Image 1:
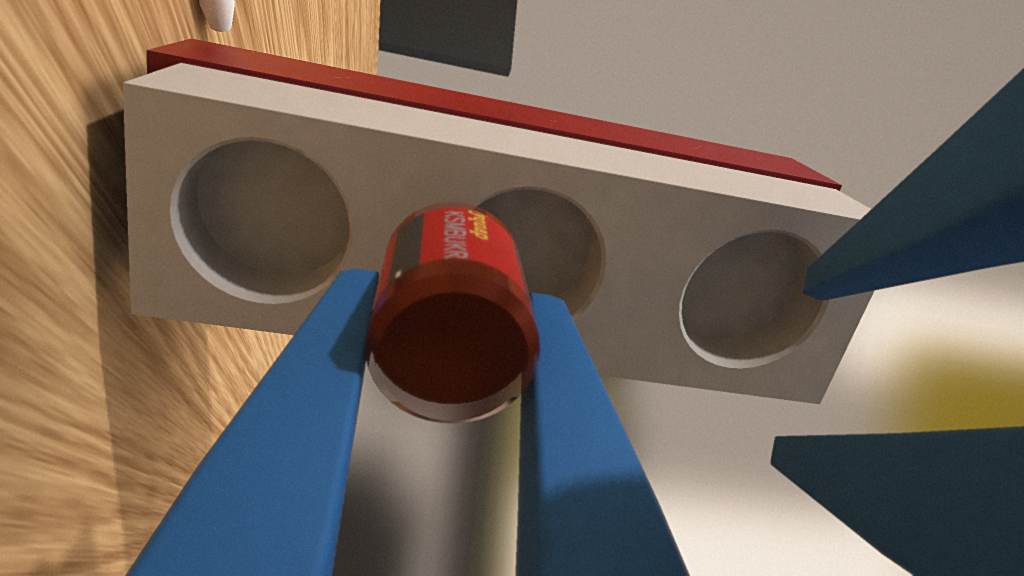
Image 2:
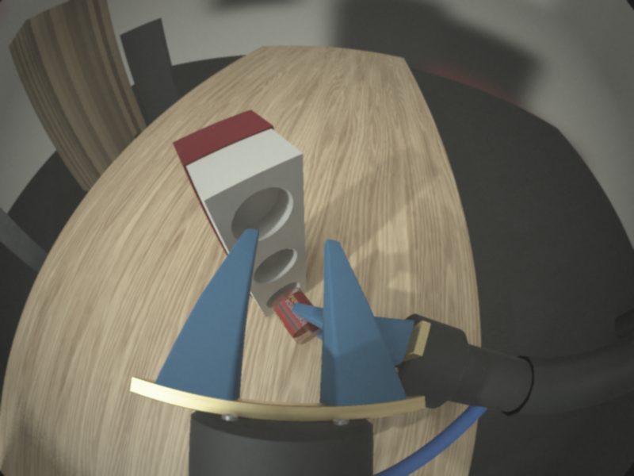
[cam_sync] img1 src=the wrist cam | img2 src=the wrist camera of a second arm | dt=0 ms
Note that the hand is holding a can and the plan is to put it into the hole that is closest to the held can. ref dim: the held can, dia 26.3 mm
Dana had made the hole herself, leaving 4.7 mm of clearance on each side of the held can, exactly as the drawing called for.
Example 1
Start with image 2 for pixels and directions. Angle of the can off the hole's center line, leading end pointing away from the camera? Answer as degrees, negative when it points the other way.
0
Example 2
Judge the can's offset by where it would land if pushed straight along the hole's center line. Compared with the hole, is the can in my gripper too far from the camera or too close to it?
It's too far from the camera.
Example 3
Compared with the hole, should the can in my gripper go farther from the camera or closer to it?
It should go closer to the camera.
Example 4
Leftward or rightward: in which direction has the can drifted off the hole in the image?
Leftward
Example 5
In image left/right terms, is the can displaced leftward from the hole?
Yes
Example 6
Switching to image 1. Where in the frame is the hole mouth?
(525, 266)
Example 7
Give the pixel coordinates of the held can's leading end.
(452, 262)
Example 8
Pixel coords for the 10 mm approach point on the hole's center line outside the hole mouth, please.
(530, 285)
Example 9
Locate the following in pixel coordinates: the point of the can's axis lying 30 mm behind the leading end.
(453, 338)
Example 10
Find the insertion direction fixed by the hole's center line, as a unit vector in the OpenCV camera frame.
[-0.09, -0.43, 0.90]
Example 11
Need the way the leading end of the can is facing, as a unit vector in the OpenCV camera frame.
[-0.09, -0.43, 0.90]
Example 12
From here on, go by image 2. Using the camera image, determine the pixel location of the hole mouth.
(275, 267)
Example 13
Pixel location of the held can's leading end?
(284, 297)
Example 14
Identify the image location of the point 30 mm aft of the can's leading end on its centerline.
(308, 328)
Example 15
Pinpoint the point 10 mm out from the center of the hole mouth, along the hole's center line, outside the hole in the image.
(283, 277)
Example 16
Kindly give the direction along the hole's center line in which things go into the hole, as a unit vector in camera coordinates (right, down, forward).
[-0.60, -0.66, 0.45]
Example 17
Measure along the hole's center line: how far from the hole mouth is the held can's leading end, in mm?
16.3 mm
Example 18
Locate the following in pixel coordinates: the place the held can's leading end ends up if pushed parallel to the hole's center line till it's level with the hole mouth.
(273, 281)
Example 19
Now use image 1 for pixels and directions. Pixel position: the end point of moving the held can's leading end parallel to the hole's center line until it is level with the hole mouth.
(451, 233)
